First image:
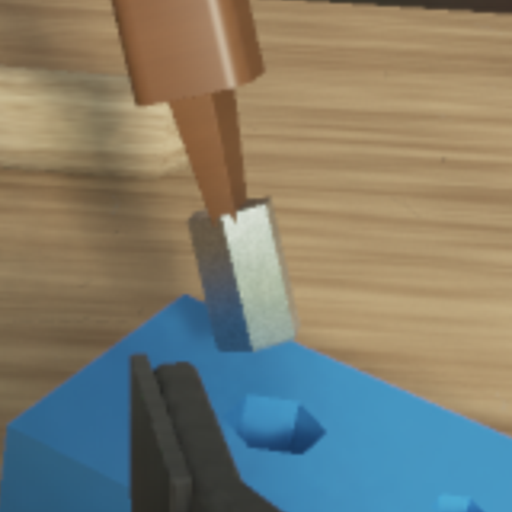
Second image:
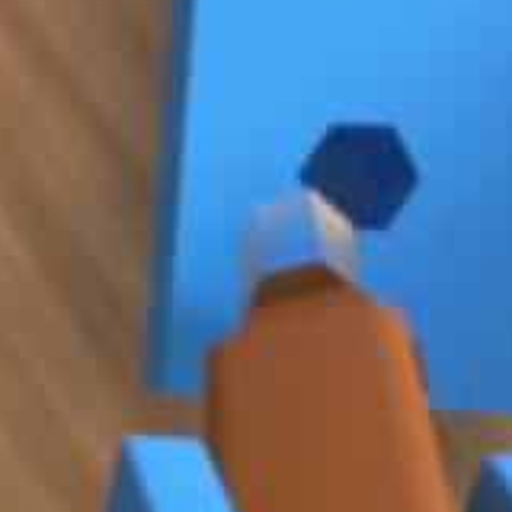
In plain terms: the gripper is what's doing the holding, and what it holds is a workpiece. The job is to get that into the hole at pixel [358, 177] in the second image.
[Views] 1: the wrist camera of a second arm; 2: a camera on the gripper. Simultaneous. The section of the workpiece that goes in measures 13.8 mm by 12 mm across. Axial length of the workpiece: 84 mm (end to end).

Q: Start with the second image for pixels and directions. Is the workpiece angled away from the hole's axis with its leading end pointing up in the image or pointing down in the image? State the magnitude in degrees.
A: 28° up
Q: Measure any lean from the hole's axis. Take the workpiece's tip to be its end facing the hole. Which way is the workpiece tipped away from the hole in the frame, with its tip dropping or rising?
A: rising
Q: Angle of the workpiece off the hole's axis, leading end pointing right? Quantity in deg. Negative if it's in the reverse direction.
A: 8
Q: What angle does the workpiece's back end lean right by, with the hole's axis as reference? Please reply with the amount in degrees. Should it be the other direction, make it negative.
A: -8
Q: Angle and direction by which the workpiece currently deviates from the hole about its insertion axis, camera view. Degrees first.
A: 22° counterclockwise
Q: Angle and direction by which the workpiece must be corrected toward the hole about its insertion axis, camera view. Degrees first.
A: 22° clockwise
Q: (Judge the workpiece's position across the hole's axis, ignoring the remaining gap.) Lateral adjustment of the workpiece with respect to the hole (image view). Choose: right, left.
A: Right
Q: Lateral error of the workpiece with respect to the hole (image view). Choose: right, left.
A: Left
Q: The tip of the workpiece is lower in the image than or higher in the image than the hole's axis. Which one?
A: Lower
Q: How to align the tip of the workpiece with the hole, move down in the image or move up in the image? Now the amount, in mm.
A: 8.1 mm up
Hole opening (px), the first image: (274, 424)
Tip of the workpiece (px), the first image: (259, 340)
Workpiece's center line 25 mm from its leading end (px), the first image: (222, 181)
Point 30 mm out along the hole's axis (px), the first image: (310, 249)
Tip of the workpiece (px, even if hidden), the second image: (292, 238)
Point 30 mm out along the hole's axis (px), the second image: (436, 148)
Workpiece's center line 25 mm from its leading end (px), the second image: (305, 329)
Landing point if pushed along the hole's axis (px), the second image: (280, 241)
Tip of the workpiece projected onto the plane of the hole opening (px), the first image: (252, 375)
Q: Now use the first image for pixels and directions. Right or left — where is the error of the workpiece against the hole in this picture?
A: Left
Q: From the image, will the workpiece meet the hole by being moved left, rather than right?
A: No
